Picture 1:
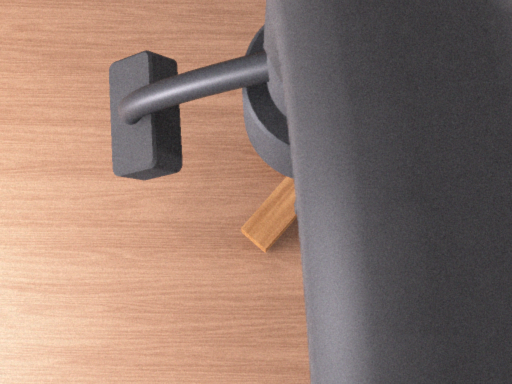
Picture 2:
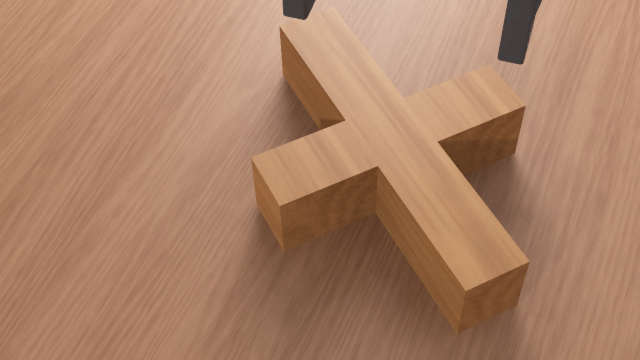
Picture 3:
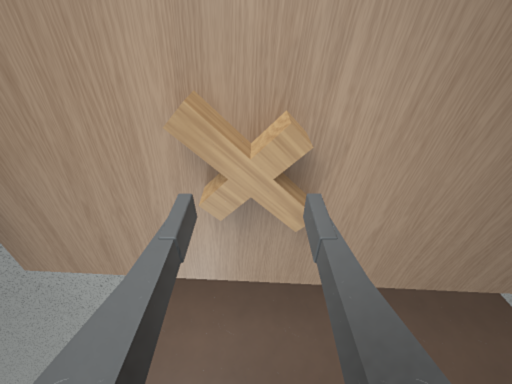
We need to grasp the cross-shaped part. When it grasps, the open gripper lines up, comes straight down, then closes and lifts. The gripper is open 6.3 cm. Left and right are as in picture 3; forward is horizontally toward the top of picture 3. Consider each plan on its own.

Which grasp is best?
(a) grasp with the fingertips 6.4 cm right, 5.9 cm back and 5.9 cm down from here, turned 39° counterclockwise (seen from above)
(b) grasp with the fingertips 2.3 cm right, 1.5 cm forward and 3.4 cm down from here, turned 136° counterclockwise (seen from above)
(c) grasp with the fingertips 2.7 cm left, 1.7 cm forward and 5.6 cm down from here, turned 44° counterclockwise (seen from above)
(c)

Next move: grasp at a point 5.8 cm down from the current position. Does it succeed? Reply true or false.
false

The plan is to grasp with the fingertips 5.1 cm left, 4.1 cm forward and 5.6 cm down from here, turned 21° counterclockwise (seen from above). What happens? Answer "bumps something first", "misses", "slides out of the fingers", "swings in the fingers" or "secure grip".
slides out of the fingers

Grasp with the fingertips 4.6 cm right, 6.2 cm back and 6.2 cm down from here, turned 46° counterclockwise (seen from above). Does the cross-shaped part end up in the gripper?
Yes

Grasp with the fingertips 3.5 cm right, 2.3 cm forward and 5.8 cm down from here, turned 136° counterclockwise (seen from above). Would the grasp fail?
No.

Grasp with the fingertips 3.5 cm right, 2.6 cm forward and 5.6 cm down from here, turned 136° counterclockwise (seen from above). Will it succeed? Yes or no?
Yes

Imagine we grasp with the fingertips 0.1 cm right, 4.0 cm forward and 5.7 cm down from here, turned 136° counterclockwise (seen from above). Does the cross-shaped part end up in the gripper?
No.

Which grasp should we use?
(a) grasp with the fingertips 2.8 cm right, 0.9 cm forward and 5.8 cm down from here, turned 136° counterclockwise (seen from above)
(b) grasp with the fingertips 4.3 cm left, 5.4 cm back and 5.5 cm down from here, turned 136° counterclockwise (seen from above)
(a)

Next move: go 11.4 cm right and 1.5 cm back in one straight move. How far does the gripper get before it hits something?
All the way

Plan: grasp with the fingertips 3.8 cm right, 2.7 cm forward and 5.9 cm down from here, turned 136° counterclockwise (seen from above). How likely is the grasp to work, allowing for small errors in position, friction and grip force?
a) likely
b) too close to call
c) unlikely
a
